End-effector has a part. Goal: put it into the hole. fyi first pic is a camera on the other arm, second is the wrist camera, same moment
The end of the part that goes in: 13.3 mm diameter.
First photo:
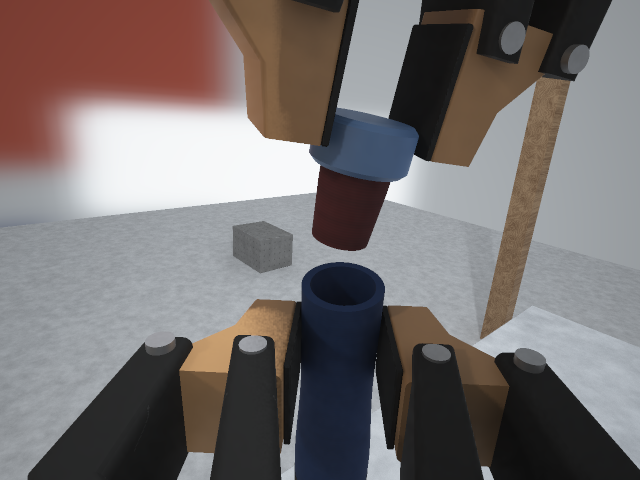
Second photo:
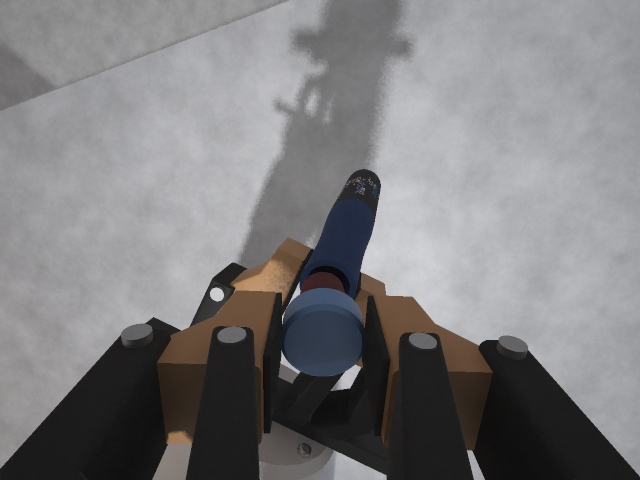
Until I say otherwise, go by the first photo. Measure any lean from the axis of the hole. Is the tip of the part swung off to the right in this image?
No.
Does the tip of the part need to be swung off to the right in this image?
Yes.
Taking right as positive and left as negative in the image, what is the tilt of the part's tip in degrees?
-10°
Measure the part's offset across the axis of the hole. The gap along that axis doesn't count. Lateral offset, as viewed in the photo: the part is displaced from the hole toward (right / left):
Left
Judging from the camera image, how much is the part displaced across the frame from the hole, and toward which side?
1 mm toward the left
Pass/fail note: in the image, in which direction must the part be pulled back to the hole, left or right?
Right
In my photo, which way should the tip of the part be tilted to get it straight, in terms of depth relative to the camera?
Away from the camera
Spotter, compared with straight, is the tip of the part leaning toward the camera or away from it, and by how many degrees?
Toward the camera, 5°
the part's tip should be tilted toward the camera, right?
no
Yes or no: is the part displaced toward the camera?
No
